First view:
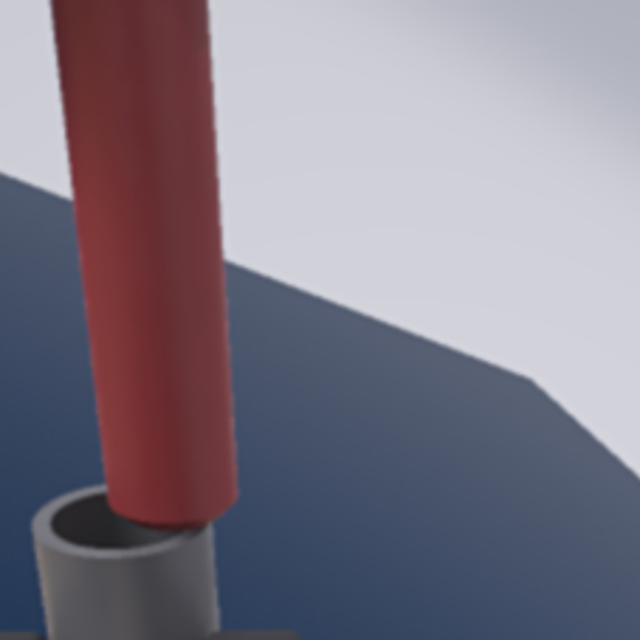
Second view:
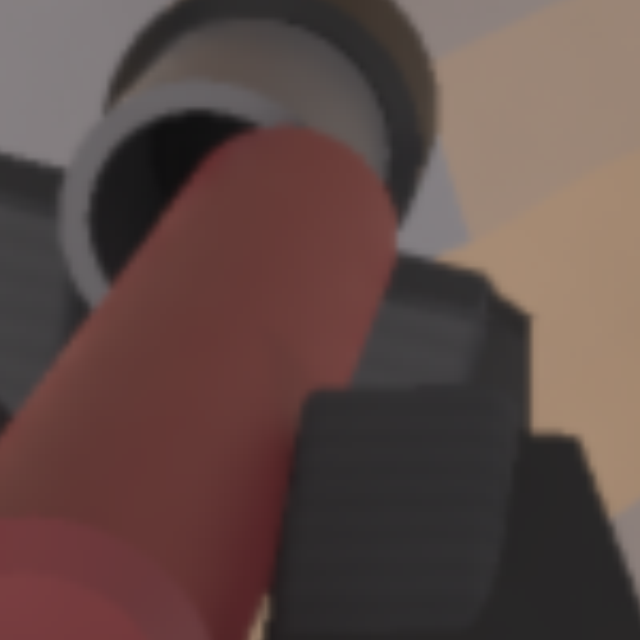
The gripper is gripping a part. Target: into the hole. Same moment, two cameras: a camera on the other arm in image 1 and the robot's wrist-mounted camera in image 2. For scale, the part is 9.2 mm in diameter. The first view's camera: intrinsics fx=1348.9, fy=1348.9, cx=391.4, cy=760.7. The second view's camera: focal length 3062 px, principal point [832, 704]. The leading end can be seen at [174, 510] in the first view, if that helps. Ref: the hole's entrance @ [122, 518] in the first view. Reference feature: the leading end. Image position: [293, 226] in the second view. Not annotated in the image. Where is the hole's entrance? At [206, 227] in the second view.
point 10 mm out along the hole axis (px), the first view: [107, 381]
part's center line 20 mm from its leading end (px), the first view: [149, 221]
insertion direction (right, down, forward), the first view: [-0.01, 0.82, 0.57]
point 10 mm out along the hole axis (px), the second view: [171, 279]
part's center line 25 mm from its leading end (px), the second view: [211, 375]
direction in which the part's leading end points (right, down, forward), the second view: [-0.05, -0.36, 0.93]
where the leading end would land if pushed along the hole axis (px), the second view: [293, 226]
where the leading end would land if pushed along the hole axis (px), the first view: [174, 512]

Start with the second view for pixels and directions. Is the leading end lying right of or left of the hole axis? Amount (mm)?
3.8 mm right

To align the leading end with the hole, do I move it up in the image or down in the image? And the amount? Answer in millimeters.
0.0 mm

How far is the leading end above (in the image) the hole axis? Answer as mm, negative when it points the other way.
0.0
